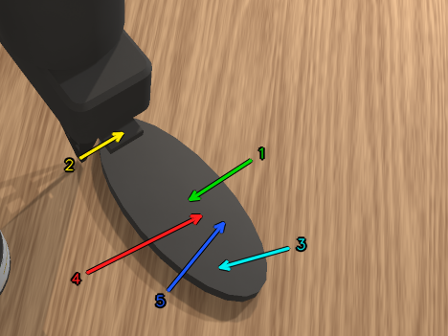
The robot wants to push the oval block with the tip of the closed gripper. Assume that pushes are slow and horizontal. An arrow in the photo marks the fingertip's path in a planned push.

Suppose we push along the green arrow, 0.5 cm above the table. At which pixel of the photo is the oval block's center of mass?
(179, 205)

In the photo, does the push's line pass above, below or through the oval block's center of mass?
Through it

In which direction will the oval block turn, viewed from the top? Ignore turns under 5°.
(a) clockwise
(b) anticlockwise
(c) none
c
